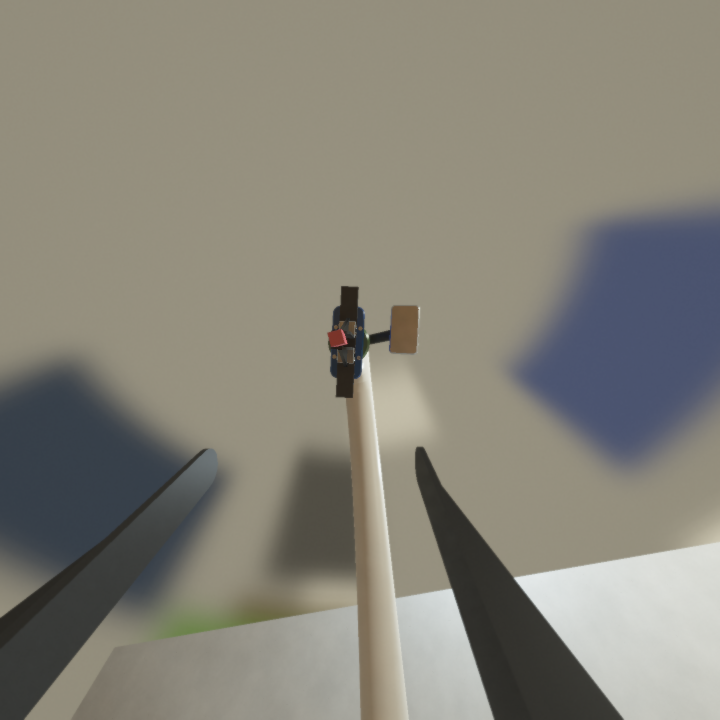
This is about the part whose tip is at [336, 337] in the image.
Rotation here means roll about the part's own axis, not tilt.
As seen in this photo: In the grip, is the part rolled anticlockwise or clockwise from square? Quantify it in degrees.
anticlockwise, 18 degrees
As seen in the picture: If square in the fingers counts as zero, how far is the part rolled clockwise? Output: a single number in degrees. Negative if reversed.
-18
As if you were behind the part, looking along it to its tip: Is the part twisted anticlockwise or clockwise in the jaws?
clockwise
